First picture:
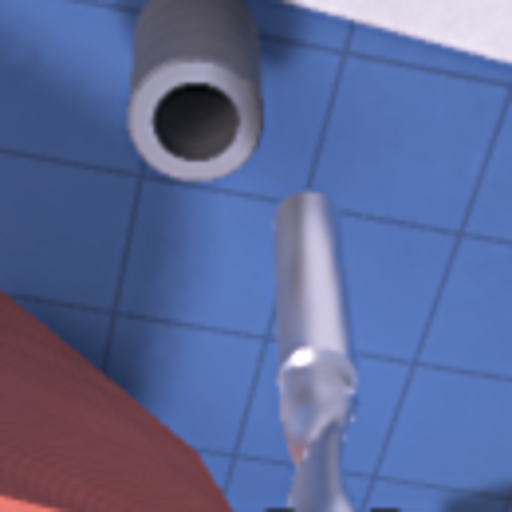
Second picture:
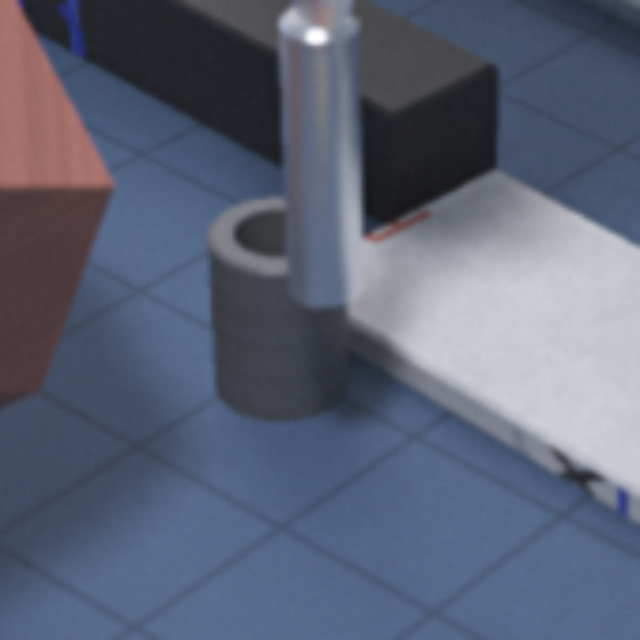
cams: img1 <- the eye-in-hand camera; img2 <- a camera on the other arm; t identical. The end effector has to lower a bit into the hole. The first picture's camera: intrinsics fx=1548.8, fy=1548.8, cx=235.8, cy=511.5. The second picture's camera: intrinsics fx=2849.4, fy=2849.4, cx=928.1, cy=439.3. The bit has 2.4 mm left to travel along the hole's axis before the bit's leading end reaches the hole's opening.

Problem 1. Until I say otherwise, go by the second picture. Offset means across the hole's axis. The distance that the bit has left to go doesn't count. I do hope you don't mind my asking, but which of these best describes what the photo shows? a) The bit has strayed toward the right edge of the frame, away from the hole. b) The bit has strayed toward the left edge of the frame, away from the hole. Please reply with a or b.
a
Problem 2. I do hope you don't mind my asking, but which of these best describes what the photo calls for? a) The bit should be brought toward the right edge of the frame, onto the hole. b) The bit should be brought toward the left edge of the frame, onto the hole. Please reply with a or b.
b
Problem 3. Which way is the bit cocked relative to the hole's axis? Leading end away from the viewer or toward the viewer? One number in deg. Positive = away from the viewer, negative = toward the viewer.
-2
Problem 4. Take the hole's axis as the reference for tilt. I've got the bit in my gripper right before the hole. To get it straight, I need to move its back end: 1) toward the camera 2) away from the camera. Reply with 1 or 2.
1
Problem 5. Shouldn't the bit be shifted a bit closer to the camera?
No
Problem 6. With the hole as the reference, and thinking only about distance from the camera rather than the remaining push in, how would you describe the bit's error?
Closer to the camera than the target
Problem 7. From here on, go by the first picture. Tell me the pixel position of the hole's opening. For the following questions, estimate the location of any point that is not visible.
(195, 122)
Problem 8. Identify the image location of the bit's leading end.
(306, 219)
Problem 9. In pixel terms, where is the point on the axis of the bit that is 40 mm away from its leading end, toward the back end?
(323, 456)
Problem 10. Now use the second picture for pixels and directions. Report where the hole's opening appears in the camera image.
(277, 233)
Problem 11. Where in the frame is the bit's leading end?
(325, 293)
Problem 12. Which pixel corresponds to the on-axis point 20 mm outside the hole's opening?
(272, 59)
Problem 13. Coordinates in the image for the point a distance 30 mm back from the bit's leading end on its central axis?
(319, 14)
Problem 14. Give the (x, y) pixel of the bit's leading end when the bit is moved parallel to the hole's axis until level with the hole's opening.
(325, 314)
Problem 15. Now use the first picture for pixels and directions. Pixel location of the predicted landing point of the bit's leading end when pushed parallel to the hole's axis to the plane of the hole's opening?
(305, 207)
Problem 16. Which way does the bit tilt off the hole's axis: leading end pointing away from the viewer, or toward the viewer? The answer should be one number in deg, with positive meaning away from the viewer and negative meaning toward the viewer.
1
